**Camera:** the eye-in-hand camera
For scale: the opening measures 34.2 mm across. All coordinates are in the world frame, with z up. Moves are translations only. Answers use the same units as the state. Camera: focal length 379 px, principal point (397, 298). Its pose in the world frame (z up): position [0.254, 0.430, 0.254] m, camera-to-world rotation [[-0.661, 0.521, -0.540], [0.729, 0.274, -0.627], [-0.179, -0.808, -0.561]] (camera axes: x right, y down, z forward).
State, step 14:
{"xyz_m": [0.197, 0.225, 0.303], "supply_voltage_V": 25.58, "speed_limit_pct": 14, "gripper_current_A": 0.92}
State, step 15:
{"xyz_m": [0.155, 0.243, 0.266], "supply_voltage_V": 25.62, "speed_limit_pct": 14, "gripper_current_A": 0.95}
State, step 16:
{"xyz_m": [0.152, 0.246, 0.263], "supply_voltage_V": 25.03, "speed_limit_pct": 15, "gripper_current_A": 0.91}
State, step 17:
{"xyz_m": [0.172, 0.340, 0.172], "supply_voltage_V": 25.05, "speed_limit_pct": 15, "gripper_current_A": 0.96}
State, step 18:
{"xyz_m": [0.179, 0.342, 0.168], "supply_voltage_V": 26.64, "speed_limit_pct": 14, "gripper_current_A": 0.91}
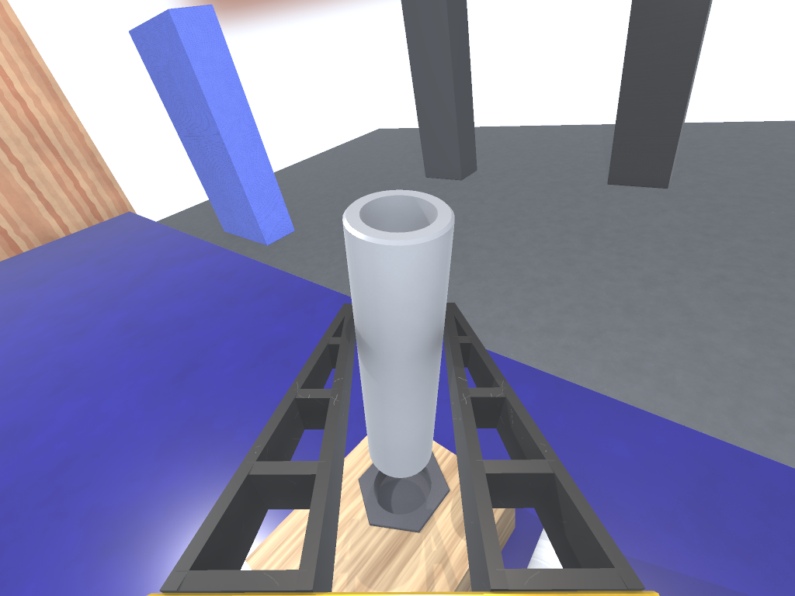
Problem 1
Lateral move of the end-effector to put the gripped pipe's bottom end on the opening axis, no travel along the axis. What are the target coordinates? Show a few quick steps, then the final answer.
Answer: Now at [0.179, 0.342, 0.168]
Move by [0.002, -0.006, 0.000]
x: 0.179 + 0.002 = 0.181
y: 0.342 - 0.006 = 0.336
z: 0.168 + 0.000 = 0.168
Answer: [0.181, 0.336, 0.168]

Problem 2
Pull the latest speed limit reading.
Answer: 14%

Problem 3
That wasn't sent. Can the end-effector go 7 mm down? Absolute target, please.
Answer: [0.179, 0.342, 0.161]
